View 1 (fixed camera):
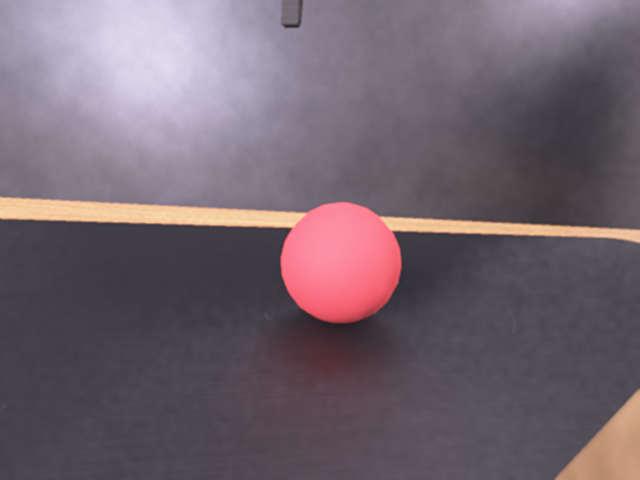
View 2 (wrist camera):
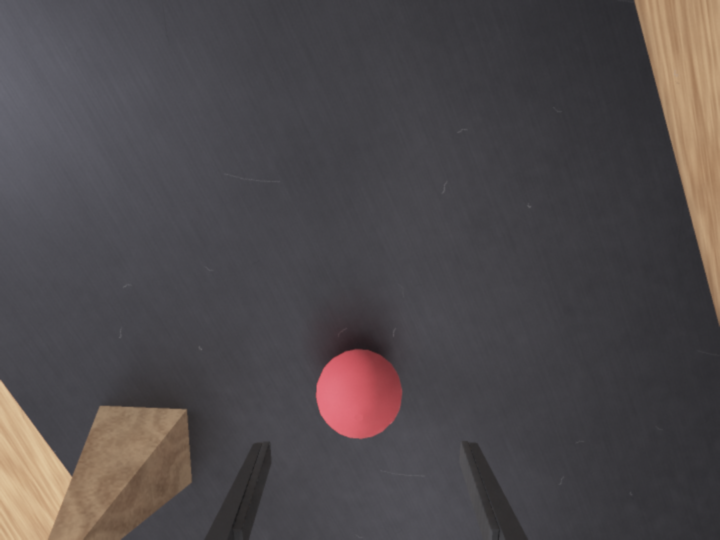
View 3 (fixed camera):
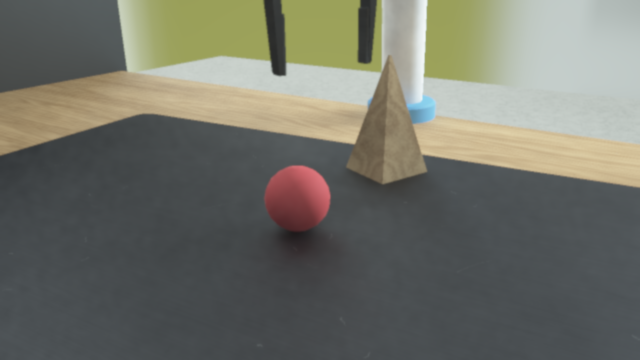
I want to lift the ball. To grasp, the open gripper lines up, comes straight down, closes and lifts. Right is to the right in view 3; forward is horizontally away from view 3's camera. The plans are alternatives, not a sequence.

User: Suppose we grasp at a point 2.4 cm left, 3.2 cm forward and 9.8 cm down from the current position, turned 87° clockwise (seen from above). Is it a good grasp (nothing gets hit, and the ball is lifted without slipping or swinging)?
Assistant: Yes

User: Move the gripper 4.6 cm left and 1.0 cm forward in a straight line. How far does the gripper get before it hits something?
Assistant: All the way

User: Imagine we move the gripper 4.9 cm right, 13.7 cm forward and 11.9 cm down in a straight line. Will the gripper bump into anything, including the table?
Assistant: Yes.

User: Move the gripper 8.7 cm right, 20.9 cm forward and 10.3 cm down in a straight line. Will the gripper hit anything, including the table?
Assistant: Yes

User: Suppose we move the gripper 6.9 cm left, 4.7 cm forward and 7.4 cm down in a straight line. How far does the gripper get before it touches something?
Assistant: All the way
